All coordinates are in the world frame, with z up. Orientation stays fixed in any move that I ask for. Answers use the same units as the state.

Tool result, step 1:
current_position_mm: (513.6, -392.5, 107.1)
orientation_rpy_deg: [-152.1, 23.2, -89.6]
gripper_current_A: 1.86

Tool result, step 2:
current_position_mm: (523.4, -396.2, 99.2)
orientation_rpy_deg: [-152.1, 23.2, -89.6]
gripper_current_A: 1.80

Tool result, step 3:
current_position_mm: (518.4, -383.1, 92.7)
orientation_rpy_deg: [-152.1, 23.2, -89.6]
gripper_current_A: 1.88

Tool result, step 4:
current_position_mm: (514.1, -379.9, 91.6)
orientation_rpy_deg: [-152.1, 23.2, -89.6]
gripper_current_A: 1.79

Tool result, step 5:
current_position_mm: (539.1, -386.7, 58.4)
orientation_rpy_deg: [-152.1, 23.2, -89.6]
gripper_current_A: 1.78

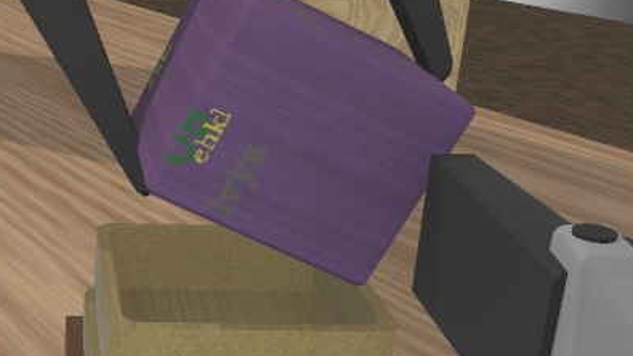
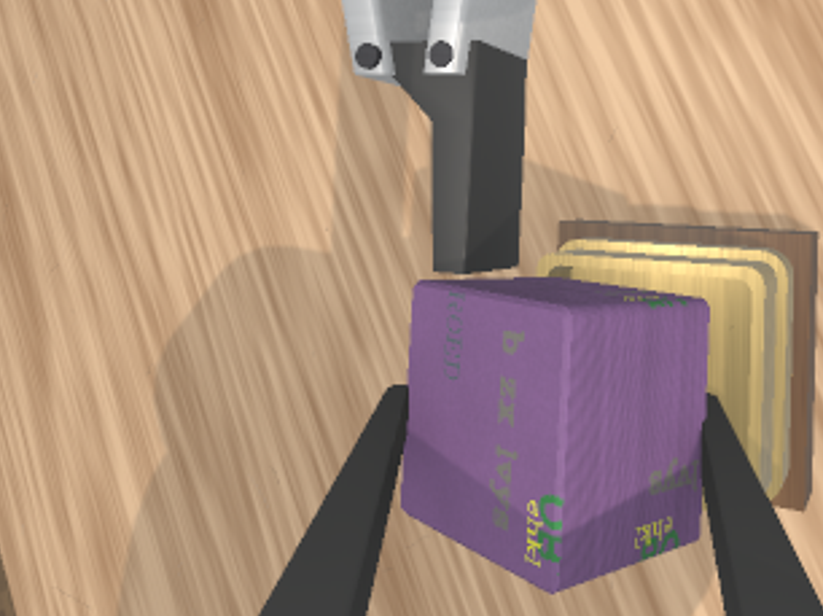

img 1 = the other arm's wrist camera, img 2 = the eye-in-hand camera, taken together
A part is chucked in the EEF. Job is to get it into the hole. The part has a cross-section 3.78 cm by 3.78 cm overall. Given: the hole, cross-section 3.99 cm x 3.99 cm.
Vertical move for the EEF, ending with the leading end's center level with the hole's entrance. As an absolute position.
(539.1, -386.7, 45.2)
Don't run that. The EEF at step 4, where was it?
(514.1, -379.9, 91.6)
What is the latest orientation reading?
[-152.1, 23.2, -89.6]
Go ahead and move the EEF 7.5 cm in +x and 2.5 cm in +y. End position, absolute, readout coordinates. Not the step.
(614.1, -361.7, 58.4)
